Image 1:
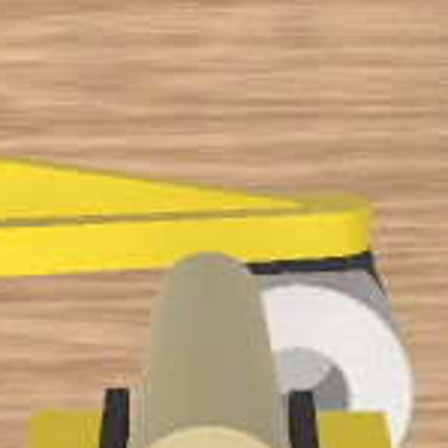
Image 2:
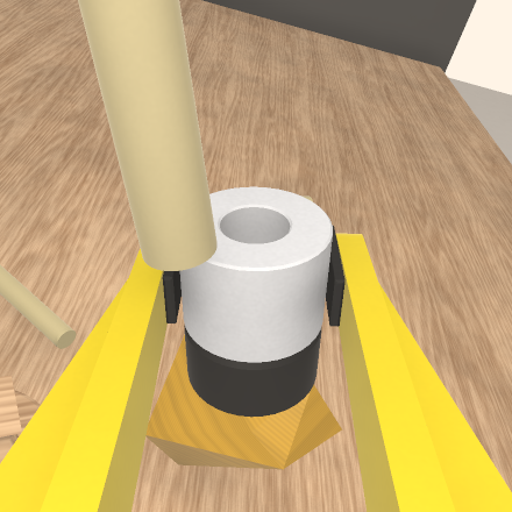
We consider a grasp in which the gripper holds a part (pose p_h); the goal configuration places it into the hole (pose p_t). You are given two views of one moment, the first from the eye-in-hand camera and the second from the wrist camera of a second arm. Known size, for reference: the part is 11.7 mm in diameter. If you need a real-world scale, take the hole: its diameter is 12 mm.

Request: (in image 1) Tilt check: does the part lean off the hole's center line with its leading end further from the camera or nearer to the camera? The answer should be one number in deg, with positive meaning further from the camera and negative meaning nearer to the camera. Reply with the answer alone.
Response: 6
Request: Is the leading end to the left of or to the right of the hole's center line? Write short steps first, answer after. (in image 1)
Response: Leading end at (208, 305), hole at (296, 401)
Gap along the axis ≈ 0.8 mm
Pushed straight in, it lands at (208, 303)
Its miss has a component of 80.0 px to the left
Scale that way ≈ 9.08 px/mm
Offset = 80.0 / 9.08 = 8.8 mm
Answer: Left
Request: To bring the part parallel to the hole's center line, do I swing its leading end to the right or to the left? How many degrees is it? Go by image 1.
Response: Right, 1°
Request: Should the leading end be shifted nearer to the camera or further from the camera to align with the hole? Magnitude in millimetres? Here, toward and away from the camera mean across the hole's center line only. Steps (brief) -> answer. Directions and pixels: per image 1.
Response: Image 1: leading end at (208, 305), hole at (296, 401)
Image 2: leading end at (179, 249), hole at (255, 223)
Let g be the gap along the axis, d the offset away from image 1's camera, and s the offset to the right in image 1
s ≈ -8.8 mm
In image 1 it looks -11.6 mm out along the axis: 0.35 g + 0.93 d + 0.07 s = -11.6
In image 2 it looks -4.2 mm out along the axis: 0.85 g + 0.02 d + 0.53 s = -4.2
Solving: g = 0.8 mm, d = -12.1 mm
Answer: Further, 12.1 mm
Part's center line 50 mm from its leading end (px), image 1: (208, 425)
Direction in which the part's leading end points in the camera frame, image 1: [-0.01, -0.33, 0.94]
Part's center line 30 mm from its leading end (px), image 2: (139, 50)
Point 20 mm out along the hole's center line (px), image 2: (257, 108)
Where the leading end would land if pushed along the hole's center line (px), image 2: (180, 253)
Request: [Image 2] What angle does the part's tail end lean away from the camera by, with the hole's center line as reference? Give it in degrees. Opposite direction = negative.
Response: 1
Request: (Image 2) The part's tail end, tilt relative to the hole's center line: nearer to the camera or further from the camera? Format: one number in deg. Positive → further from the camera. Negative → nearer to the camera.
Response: 1
